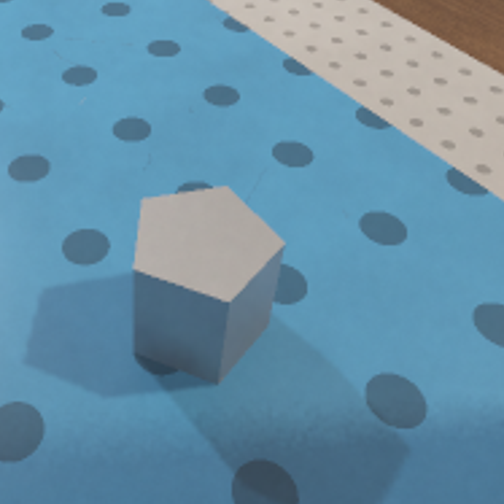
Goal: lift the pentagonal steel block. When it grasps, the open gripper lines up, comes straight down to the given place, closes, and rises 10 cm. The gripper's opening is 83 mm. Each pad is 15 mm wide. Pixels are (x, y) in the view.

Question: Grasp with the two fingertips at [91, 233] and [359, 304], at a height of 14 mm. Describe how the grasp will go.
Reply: It's held firmly, and lifts cleanly.
